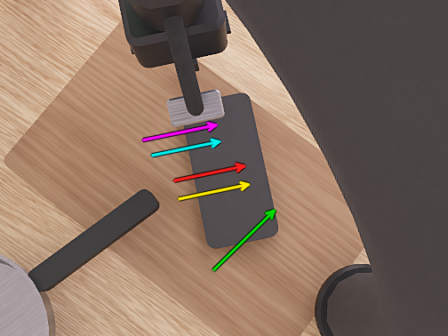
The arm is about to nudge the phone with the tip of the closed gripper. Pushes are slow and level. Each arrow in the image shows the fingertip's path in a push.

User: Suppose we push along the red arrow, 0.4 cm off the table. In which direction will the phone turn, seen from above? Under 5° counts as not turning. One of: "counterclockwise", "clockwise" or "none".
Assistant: none
